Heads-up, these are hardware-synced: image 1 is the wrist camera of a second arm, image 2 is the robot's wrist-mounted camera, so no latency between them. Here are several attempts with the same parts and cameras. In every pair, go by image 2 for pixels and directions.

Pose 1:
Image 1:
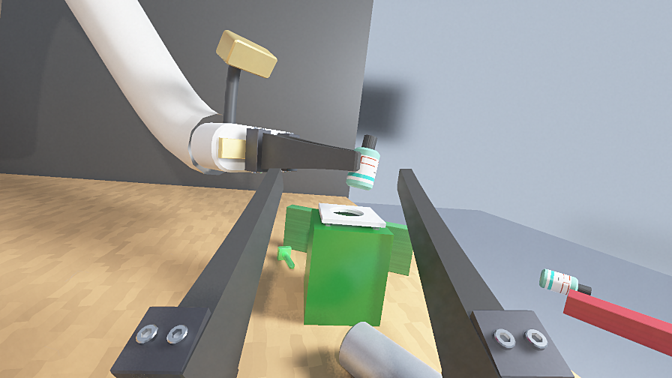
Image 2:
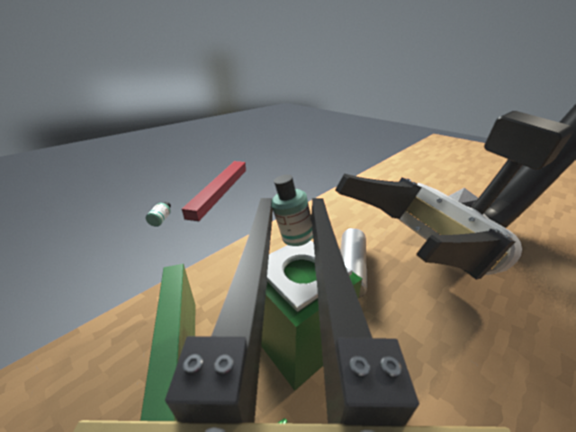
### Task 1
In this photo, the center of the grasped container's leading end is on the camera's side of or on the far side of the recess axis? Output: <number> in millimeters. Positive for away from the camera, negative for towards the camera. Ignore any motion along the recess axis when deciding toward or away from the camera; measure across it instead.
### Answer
6.4
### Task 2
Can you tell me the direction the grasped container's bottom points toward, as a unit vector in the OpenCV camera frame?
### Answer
[0.24, 0.82, 0.52]
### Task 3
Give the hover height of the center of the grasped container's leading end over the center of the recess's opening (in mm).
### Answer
21.9

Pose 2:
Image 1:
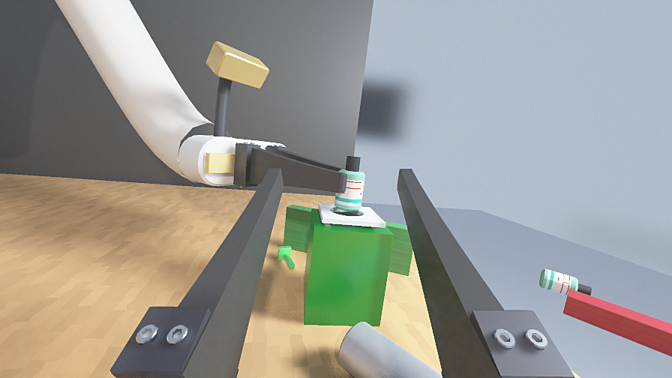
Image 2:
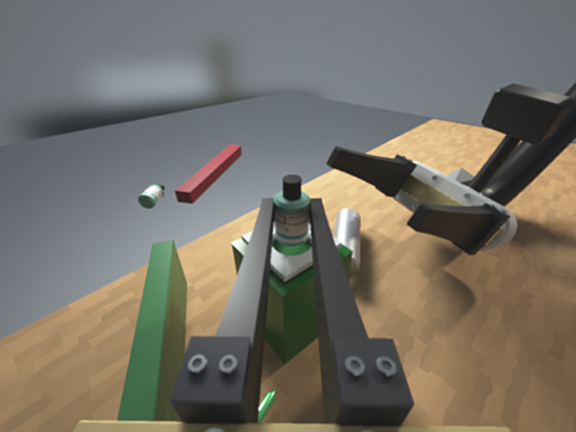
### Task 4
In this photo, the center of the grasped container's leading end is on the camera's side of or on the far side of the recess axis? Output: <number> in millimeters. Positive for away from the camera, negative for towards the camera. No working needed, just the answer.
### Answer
0.0
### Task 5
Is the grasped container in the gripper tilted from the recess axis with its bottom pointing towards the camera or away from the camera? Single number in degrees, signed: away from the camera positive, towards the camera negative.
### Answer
0.0
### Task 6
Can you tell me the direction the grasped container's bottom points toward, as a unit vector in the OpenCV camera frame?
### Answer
[0.01, 0.82, 0.57]
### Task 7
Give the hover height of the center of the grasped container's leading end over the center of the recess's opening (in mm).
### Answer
2.7

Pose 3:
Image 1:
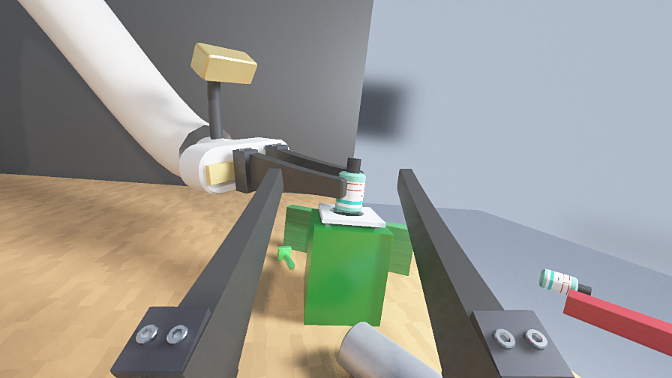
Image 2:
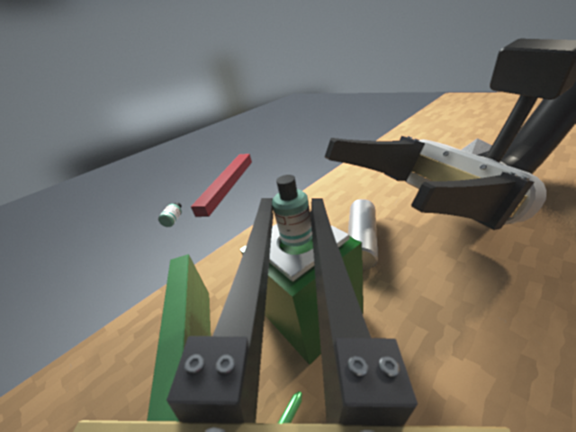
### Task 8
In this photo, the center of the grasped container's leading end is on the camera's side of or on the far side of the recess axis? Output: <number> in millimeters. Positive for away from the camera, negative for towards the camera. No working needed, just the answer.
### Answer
0.8
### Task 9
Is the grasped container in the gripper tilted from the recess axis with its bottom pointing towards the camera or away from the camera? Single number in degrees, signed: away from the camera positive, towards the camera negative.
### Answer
-0.2
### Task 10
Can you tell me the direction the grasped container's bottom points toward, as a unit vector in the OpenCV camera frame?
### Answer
[0.17, 0.82, 0.55]
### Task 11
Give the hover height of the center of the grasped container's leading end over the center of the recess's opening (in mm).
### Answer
1.3

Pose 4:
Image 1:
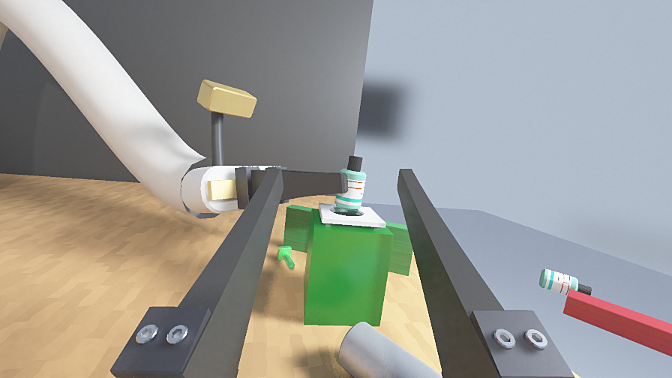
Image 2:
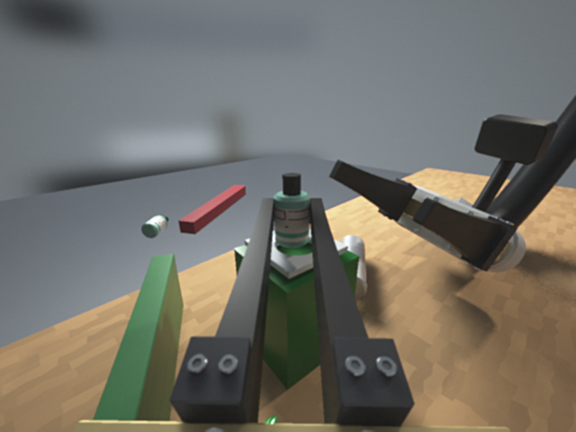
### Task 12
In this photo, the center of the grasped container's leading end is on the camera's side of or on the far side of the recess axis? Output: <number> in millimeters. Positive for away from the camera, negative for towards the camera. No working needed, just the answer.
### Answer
-1.7
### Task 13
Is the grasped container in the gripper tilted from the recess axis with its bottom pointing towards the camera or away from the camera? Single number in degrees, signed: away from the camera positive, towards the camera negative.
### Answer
-2.6
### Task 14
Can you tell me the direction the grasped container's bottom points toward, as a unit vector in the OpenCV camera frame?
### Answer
[0.01, 0.94, 0.34]
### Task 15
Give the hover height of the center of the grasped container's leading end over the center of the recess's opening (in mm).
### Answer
2.9

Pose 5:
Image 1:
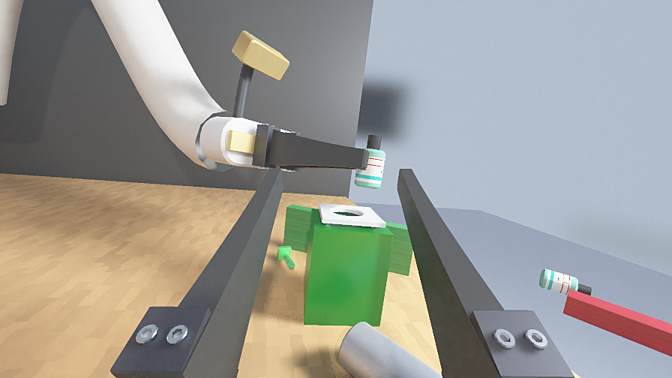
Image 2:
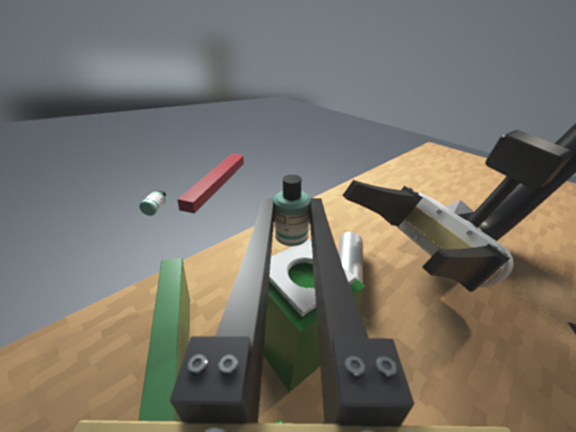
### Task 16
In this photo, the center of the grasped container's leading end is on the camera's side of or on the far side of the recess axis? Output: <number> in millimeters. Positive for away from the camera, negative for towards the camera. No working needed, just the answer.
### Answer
8.0
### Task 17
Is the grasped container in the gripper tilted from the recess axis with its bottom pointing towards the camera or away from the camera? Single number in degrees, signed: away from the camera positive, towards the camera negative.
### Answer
1.3
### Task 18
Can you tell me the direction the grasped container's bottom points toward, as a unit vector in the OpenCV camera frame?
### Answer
[0.01, 0.82, 0.57]
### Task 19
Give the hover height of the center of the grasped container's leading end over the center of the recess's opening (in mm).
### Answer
22.0
